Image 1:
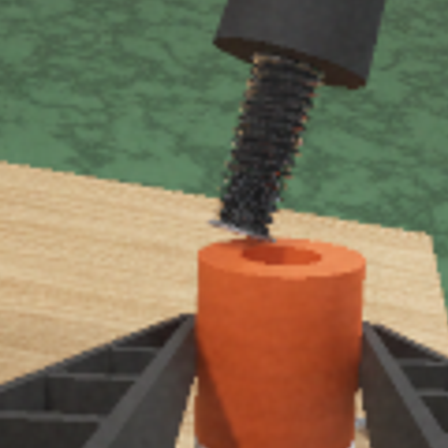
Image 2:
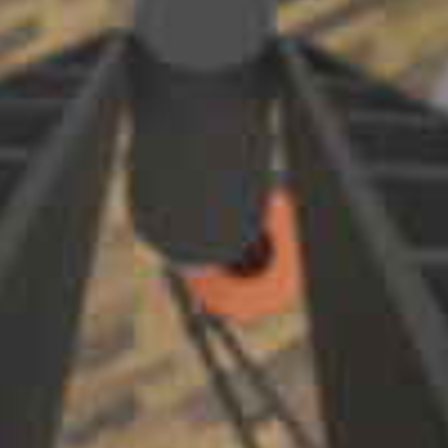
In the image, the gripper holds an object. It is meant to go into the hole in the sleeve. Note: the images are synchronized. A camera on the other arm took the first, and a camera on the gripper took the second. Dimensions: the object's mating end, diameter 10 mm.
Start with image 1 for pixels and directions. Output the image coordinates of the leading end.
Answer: (240, 234)
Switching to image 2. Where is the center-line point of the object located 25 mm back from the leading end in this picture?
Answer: (198, 189)
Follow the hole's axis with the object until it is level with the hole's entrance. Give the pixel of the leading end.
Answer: (197, 245)
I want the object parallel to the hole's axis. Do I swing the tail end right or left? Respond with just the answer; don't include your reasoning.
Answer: left
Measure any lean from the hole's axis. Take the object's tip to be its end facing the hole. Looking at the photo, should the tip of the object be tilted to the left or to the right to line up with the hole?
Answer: To the right.
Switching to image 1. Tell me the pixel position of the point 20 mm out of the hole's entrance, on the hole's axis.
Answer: (288, 97)
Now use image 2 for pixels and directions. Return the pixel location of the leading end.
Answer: (196, 245)
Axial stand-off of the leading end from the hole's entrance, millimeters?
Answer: 2 mm
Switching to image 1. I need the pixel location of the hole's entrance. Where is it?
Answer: (281, 255)
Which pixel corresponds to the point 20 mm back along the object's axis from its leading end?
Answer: (282, 88)
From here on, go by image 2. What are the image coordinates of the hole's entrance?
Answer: (243, 248)
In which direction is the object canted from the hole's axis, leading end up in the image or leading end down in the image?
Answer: down
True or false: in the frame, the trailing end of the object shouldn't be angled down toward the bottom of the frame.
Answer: False
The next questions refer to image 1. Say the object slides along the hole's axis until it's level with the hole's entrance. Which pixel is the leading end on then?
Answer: (239, 245)
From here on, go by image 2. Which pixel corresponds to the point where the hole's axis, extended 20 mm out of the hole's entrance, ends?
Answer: (240, 249)
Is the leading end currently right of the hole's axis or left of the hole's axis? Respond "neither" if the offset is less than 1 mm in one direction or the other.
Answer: left
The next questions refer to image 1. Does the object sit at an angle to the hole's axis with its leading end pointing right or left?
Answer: left
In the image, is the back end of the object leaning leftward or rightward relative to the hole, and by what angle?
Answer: Rightward, 14°
